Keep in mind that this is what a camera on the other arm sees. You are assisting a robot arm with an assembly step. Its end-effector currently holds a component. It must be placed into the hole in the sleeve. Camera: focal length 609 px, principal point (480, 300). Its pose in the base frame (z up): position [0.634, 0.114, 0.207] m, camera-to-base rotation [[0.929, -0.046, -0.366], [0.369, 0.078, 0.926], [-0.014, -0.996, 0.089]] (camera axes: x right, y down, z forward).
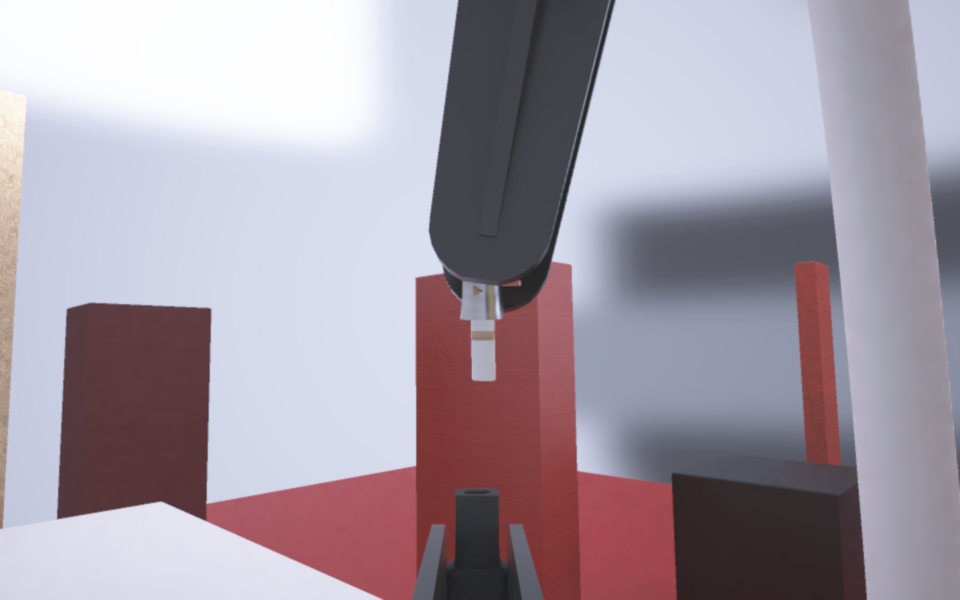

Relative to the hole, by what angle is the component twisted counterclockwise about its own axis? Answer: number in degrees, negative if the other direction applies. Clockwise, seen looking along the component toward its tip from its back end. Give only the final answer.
-15
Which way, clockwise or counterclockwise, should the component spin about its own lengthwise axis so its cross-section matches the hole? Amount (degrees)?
Counterclockwise, 15°
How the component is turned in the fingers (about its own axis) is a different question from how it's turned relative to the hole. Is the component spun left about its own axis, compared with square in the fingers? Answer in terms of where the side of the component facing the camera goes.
Yes
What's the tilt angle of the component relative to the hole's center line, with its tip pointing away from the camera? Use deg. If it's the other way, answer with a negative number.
10
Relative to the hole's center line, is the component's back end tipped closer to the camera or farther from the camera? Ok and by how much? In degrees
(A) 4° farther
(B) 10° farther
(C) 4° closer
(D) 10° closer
D
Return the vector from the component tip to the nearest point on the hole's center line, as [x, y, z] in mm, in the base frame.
[-1.6, 0.0, 0.0]
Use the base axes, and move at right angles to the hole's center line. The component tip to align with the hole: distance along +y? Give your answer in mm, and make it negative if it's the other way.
0.0
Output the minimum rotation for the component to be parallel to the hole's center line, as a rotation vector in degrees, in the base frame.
[-10, -3, 0]
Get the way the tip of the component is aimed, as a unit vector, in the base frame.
[-0.06, 0.17, -0.98]
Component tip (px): (483, 379)
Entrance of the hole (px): (476, 491)
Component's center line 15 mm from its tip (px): (482, 303)
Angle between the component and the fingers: 25°
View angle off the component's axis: 77°
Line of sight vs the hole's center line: 78°
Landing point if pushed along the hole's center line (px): (484, 492)
